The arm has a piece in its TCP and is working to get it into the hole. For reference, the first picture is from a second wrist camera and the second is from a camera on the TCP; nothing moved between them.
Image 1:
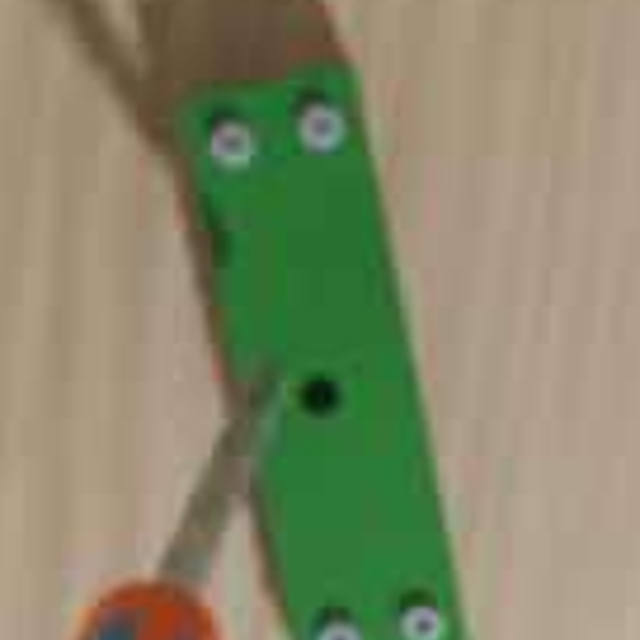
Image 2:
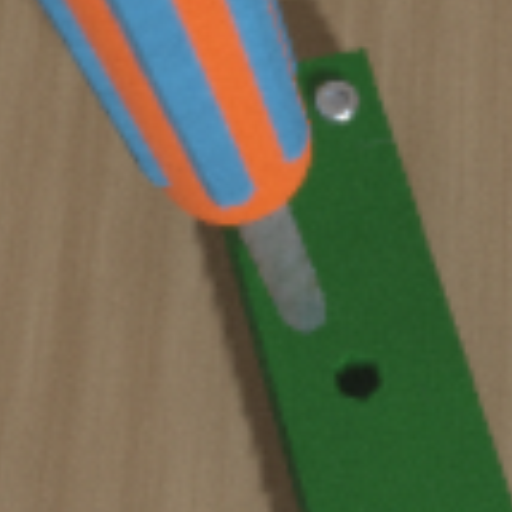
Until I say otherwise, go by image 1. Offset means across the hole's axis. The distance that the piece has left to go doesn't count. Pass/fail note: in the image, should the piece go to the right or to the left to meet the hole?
To the right
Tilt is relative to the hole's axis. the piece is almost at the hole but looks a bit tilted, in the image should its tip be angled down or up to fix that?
its tip should be angled down.
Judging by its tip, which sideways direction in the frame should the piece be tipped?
Left
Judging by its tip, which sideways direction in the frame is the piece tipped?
Right
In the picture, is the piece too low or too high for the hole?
It's too high in the picture.
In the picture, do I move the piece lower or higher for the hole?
Move it lower in the picture.
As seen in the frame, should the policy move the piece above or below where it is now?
Below
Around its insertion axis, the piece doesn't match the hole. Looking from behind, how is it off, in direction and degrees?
Clockwise by 12°
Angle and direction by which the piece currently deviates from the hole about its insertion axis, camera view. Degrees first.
12° clockwise
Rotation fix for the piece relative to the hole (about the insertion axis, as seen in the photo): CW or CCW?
CCW
